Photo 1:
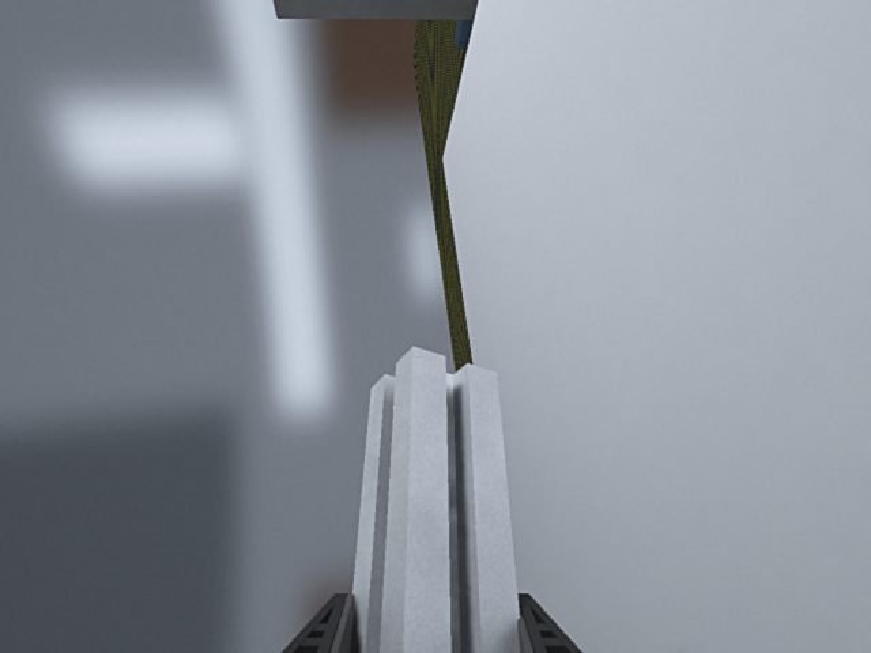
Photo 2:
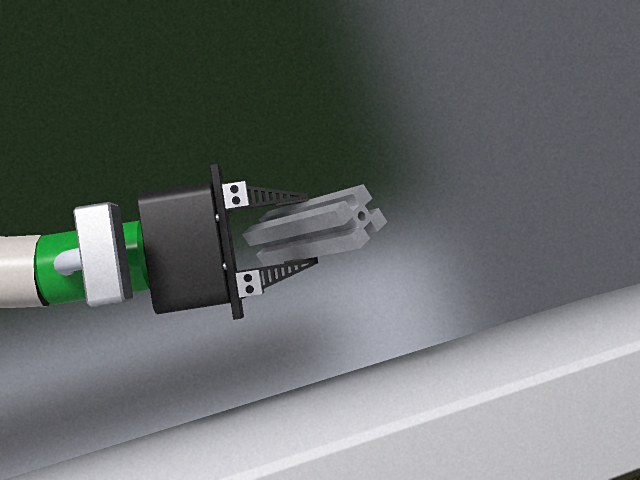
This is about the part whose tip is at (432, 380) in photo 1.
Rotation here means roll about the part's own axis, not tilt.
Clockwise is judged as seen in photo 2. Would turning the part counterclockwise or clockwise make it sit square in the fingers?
clockwise
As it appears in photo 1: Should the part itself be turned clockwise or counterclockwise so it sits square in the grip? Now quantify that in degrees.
counterclockwise, 30 degrees
